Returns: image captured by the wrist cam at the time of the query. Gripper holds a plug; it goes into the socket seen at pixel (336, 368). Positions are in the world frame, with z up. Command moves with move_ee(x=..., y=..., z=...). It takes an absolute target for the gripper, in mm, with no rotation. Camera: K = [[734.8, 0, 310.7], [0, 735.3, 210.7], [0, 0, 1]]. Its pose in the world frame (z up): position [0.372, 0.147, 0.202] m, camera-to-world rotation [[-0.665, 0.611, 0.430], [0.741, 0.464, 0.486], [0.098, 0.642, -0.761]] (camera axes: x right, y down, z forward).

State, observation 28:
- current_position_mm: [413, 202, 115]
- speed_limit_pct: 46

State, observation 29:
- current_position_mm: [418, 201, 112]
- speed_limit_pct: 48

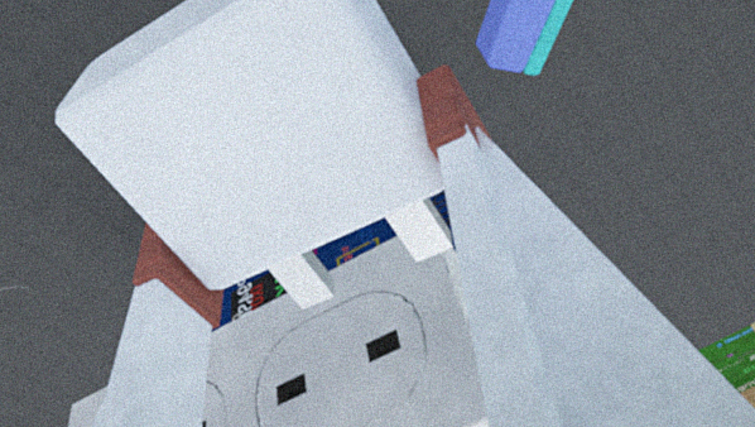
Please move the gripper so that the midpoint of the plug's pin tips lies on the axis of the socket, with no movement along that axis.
move_ee(x=439, y=195, z=105)
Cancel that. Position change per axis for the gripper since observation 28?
[5, -1, -3]
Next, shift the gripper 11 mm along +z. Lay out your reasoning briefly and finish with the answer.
Now at [418, 201, 112]
Move by [0, 0, 11]
x: 418 + 0 = 418
y: 201 + 0 = 201
z: 112 + 11 = 123
Final answer: move_ee(x=418, y=201, z=123)
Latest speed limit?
48%
